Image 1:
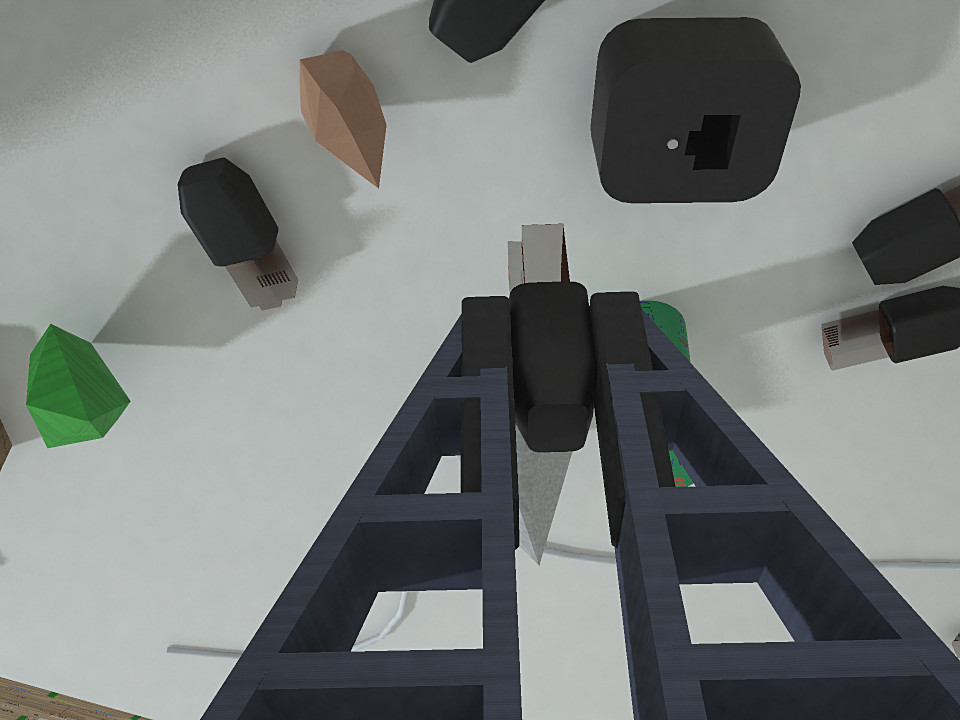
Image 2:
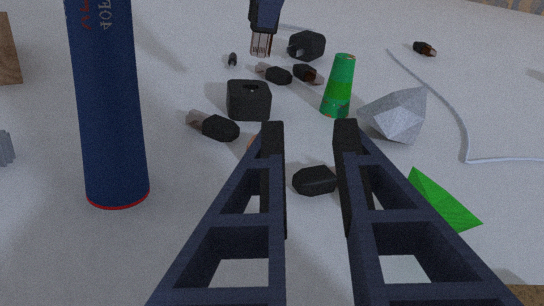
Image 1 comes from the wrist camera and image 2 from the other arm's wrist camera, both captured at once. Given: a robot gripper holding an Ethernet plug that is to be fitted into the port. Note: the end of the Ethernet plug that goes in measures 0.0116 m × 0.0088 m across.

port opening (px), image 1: (716, 143)
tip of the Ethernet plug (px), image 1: (541, 251)
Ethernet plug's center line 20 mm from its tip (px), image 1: (549, 341)
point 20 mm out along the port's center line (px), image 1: (739, 202)
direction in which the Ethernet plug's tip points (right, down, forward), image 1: [0.00, -0.75, 0.66]
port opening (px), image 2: (250, 86)
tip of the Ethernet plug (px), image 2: (259, 55)
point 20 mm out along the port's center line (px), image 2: (253, 60)
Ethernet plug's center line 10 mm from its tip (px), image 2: (261, 39)
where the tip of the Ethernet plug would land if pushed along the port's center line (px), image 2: (254, 108)
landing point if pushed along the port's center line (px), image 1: (528, 134)
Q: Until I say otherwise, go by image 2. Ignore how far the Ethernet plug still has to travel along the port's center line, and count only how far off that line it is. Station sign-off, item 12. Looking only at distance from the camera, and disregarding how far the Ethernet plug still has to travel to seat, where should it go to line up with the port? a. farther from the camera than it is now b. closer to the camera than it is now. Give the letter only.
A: a
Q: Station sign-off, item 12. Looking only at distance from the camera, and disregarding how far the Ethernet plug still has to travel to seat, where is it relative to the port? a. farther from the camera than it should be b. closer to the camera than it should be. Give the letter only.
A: b
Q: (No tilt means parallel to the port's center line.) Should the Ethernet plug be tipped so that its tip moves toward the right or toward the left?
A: Its tip should move toward the right.
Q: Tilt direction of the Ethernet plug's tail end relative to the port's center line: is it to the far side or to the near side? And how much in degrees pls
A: 0.0 degrees
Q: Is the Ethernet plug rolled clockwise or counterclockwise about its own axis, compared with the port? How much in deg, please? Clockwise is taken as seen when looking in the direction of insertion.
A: 2.2 degrees counterclockwise
